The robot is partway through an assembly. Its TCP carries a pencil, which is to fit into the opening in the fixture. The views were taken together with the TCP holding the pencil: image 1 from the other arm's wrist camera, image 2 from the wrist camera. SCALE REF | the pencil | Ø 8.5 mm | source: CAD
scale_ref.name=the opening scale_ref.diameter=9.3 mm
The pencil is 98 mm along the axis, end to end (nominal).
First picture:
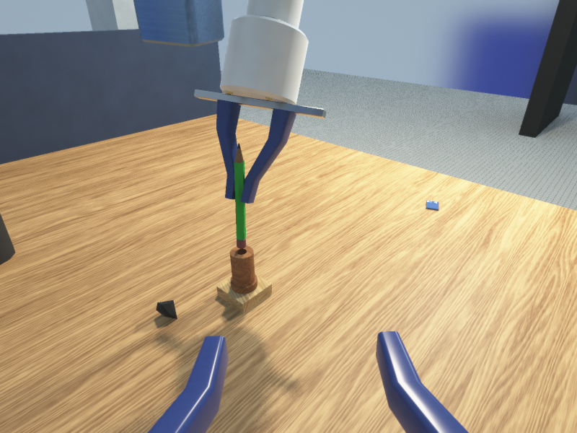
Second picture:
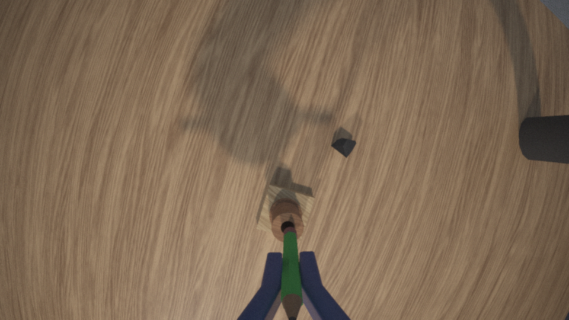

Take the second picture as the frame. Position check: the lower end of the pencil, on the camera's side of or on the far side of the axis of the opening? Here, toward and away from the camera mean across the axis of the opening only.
Far side
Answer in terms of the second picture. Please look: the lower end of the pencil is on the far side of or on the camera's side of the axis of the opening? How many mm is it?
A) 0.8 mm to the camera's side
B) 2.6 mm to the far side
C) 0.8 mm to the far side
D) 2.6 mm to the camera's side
B
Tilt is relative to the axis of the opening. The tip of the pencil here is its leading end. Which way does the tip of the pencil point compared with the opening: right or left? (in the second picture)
Right
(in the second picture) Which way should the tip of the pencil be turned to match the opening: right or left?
Left
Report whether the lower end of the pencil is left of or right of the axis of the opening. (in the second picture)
Right
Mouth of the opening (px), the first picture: (241, 251)
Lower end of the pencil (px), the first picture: (241, 246)
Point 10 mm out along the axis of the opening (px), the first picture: (240, 242)
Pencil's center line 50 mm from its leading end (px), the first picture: (240, 197)
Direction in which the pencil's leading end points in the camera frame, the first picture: [-0.05, 0.87, 0.50]
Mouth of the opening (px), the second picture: (287, 227)
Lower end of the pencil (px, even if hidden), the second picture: (290, 232)
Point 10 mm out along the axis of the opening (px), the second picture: (288, 232)
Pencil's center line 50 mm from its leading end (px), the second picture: (291, 265)
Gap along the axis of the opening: 3.4 mm
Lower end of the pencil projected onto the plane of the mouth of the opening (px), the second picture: (289, 231)
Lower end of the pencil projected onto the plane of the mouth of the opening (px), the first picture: (241, 249)
